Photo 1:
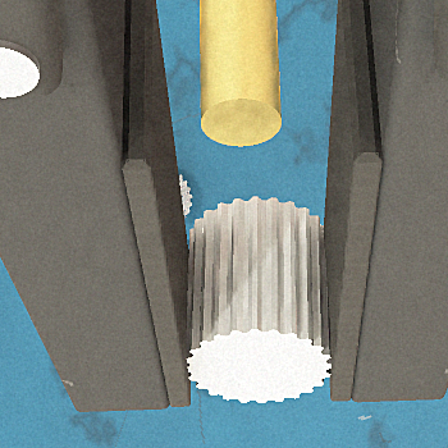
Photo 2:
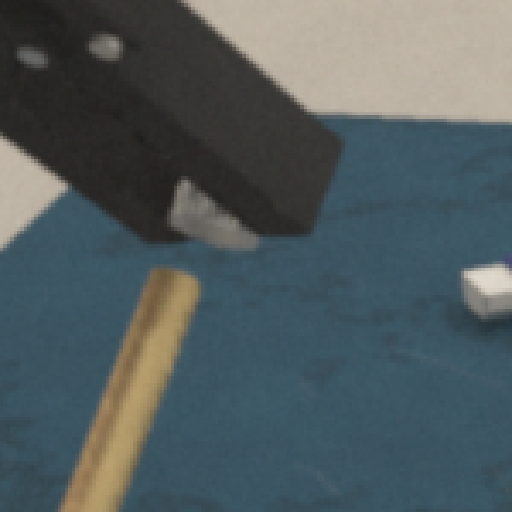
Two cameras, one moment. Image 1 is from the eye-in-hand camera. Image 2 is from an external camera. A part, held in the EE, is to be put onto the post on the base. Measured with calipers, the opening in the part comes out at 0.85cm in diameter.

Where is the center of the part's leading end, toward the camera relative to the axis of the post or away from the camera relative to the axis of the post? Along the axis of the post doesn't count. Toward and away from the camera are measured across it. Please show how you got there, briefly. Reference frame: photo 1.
Photo 1: leading end at [258, 239], post at [241, 123]
Photo 2: leading end at [212, 231], post at [176, 280]
Let g be the gap along the axis, d the offset away from photo 1's camera, and s the offset to the right in photo 1
s ≈ 1.4 mm
In photo 1 it looks 11.6 mm out along the axis: 0.81 g + 0.58 d = 11.6
In photo 2 it looks 9.0 mm out along the axis: 0.93 g - 0.23 d - 0.27 s = 9.0
Solving: g = 11.2 mm, d = 4.4 mm
Final answer: away
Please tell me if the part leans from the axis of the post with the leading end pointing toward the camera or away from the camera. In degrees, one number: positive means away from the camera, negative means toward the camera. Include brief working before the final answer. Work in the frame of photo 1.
If it were straight, the part would be seen about 60° from end-on
It's seen about 54° from end-on
Its back end leans 60 - 54 = 6° toward the camera, so its leading end points away from the camera
Final answer: 6
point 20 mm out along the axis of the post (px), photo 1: [246, 297]
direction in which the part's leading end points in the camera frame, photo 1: [-0.01, -0.85, 0.53]
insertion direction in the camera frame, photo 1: [-0.04, -0.89, 0.45]
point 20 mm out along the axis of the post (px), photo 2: [219, 166]
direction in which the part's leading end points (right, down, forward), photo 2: [-0.29, 0.92, -0.25]
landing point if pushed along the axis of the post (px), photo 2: [189, 294]
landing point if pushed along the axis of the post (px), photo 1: [255, 147]
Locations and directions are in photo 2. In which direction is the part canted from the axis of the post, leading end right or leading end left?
right
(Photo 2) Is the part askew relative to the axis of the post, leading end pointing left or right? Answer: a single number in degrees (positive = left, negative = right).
-3
